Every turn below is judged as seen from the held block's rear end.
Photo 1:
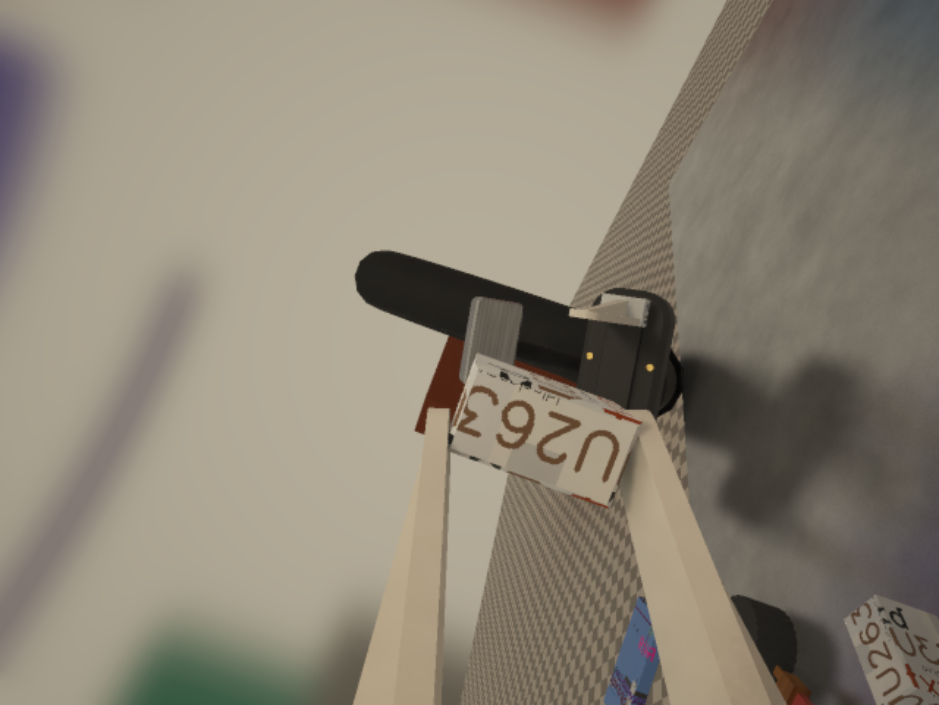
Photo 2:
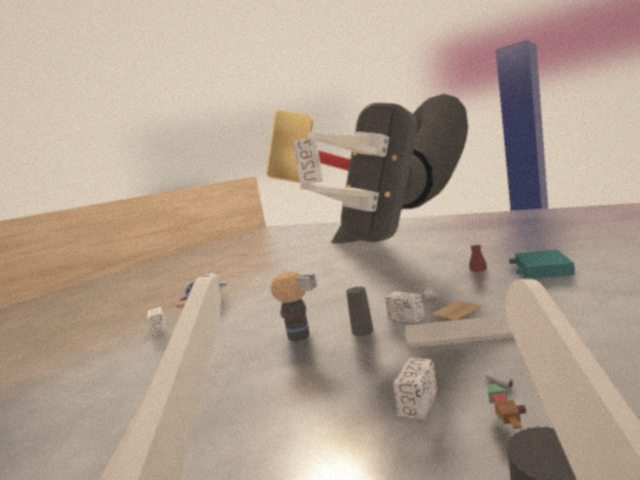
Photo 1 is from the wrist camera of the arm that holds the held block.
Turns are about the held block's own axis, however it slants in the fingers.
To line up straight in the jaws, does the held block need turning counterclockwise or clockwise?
counterclockwise
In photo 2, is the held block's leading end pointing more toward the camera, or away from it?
toward
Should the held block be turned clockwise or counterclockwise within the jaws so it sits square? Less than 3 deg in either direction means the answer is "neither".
counterclockwise
